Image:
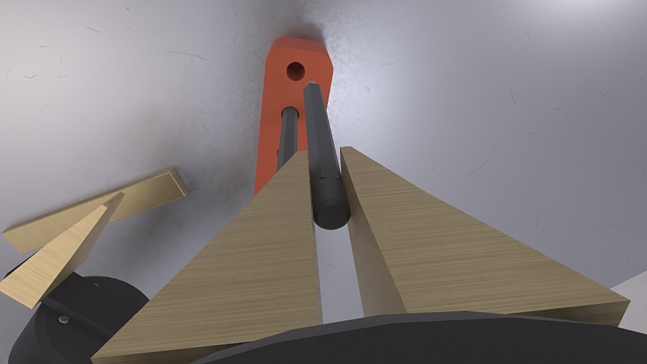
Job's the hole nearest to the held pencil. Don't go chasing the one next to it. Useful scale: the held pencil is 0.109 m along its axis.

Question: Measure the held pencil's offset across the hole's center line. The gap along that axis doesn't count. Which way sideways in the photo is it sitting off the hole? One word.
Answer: right
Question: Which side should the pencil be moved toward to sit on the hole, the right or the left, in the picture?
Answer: left
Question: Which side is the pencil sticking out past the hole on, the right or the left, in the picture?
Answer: right
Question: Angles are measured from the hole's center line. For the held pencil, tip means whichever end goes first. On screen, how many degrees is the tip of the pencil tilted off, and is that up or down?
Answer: 2°, up
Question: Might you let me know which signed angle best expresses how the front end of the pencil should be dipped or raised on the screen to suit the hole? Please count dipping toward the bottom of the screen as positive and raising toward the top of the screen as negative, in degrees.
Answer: +2°
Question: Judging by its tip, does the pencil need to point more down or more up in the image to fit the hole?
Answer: down
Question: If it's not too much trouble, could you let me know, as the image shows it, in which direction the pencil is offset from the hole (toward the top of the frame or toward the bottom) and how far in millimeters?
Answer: Toward the top of the frame, 1.0 mm
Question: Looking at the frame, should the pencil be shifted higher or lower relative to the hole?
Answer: Lower
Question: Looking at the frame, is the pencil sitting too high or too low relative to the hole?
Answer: Too high
